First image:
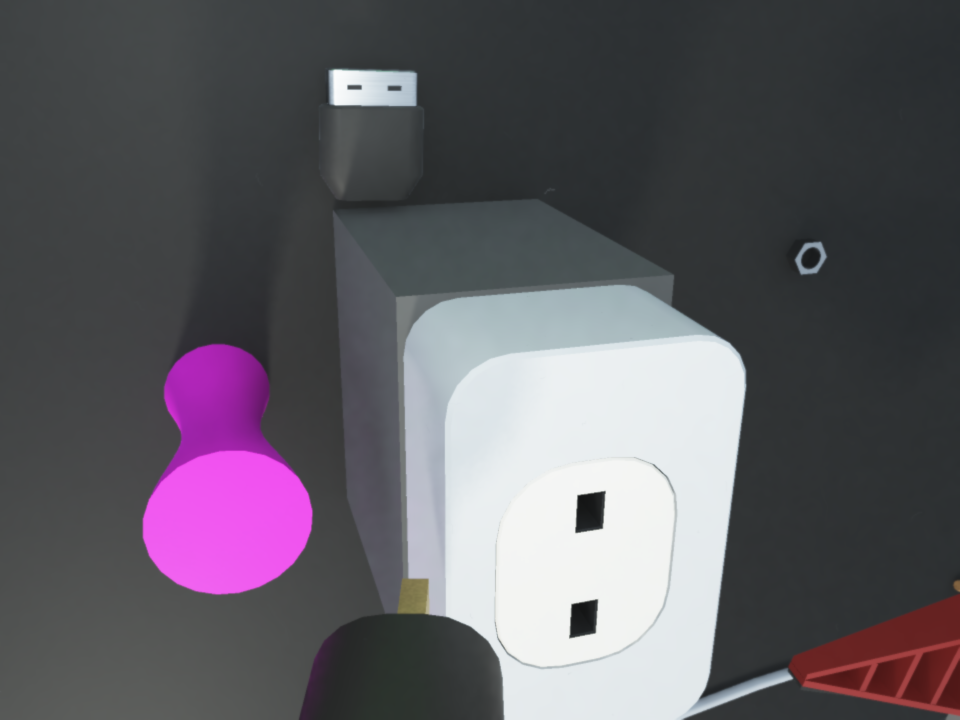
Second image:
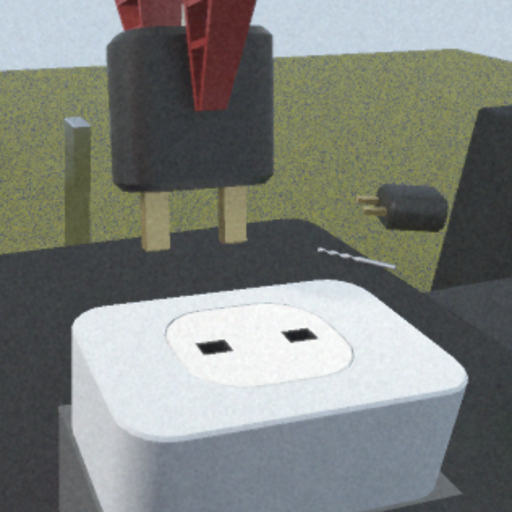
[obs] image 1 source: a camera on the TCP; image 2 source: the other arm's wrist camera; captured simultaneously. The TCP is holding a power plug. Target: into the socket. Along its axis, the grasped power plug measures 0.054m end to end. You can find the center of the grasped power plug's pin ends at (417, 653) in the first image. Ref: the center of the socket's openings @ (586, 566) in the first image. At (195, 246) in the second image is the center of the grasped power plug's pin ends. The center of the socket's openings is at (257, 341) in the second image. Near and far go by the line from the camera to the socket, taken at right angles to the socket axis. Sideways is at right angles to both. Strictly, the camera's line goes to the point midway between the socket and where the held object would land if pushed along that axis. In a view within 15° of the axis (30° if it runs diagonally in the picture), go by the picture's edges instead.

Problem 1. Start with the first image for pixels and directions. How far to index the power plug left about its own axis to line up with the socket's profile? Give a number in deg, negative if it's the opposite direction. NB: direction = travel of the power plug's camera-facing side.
-0.5
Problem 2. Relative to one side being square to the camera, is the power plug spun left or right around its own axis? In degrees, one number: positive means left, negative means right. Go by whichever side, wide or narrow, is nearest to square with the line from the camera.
5.9
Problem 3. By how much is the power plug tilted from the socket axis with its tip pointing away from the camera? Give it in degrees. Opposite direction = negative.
7.4
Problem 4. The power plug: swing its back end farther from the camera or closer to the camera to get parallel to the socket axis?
farther
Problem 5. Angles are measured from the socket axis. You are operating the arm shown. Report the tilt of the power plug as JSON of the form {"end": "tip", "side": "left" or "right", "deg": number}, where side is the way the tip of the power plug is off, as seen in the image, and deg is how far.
{"end": "tip", "side": "right", "deg": 15.3}
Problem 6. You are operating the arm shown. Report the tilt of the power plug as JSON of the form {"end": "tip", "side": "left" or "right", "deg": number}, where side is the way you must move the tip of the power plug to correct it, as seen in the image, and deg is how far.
{"end": "tip", "side": "left", "deg": 15.3}
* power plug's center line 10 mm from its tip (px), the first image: (413, 698)
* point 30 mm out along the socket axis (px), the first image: (668, 680)
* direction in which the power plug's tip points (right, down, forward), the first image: [0.00, -0.36, 0.93]
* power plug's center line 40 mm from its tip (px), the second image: (190, 90)
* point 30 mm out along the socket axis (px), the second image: (274, 222)
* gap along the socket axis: 10 mm
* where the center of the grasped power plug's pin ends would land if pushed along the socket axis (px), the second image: (191, 280)
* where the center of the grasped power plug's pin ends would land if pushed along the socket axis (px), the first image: (403, 614)
